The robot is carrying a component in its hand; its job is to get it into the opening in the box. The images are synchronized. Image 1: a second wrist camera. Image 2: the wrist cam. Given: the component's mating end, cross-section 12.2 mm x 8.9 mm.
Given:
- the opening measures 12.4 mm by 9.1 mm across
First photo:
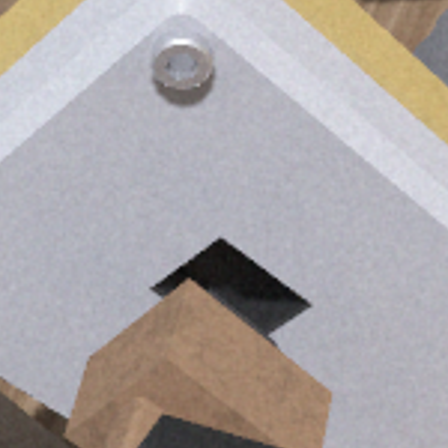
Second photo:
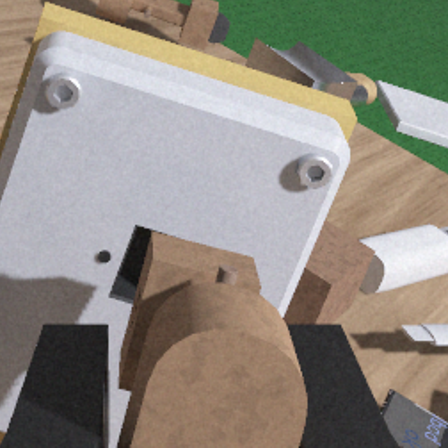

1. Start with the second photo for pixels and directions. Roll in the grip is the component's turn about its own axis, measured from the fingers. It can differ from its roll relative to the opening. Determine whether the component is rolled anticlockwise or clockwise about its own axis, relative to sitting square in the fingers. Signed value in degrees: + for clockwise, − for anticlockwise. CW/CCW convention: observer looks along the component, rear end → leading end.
15
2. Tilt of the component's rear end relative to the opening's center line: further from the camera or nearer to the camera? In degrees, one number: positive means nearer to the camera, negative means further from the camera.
11
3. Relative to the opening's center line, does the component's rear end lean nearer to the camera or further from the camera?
nearer
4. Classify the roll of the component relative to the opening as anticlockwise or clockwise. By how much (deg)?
anticlockwise, 4°
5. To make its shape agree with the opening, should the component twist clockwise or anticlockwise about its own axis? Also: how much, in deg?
clockwise, 4°
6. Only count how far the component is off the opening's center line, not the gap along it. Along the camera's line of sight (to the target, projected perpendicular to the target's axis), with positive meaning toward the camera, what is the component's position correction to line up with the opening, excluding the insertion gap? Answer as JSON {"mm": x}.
{"mm": -3}
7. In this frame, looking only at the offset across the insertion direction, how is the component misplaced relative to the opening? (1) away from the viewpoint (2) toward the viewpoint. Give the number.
2
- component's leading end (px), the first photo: [220, 329]
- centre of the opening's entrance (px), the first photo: [231, 297]
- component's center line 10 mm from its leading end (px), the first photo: [202, 403]
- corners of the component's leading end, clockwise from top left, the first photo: [168, 320], [209, 288], [273, 339], [231, 369]
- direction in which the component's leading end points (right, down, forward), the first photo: [0.19, -0.78, 0.60]
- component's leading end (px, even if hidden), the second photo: [184, 286]
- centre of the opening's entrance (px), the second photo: [152, 270]
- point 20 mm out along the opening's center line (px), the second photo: [153, 352]
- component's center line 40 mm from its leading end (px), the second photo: [198, 437]
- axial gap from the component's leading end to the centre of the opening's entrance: 10 mm
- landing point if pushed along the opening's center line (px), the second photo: [182, 249]
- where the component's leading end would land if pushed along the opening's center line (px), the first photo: [220, 255]
